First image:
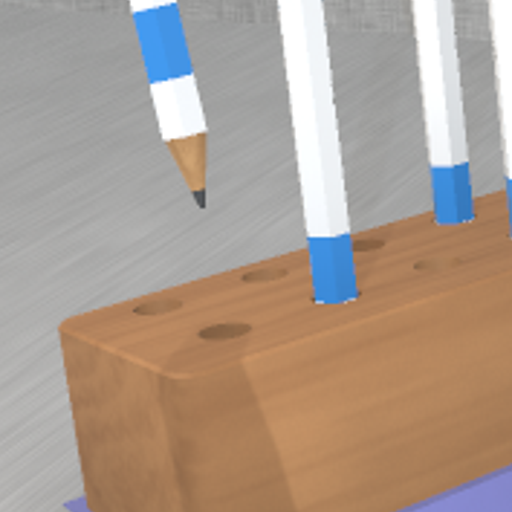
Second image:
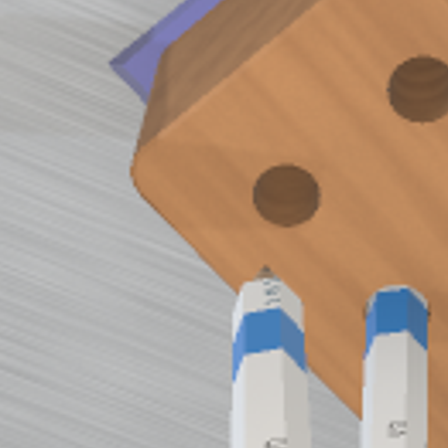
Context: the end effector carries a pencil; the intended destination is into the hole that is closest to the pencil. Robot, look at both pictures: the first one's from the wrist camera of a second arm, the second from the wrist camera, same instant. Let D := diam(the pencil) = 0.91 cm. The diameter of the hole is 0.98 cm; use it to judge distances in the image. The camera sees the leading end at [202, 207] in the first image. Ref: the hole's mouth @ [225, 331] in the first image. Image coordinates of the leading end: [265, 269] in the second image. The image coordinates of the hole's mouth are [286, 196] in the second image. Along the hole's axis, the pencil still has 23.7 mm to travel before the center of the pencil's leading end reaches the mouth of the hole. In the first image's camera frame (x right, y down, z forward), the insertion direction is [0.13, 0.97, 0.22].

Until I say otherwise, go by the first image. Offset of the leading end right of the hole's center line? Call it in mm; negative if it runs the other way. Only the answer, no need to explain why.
-1
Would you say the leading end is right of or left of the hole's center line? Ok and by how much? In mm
1 mm left
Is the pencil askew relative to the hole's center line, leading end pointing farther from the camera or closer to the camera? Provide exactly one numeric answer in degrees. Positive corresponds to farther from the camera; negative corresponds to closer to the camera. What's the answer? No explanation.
-5
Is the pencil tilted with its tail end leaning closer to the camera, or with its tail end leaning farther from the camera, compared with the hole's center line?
Farther
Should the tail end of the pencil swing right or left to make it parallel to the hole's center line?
Right
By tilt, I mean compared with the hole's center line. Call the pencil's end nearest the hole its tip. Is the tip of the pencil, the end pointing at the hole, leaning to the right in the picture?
Yes
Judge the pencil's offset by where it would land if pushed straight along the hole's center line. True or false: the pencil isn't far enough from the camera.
True
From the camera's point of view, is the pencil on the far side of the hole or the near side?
The near side
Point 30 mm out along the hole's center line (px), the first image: [202, 171]
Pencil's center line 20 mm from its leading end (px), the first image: [176, 98]
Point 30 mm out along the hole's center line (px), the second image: [274, 296]
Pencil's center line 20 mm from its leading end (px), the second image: [267, 327]
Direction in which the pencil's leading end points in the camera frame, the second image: [0.00, -0.52, 0.85]
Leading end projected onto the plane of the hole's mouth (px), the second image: [276, 191]
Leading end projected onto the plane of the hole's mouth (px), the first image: [220, 334]
